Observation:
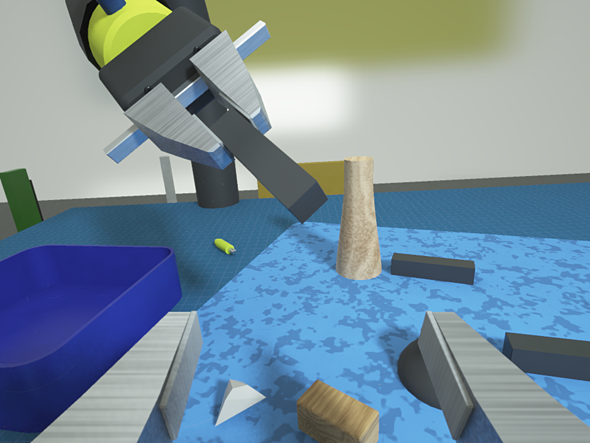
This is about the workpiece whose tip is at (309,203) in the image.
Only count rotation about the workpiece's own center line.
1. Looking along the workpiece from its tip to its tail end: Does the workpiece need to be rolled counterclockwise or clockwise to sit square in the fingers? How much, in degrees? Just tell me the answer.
Clockwise, 4.1 degrees
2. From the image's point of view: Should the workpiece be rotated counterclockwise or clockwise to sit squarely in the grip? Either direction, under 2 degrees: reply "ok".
Clockwise
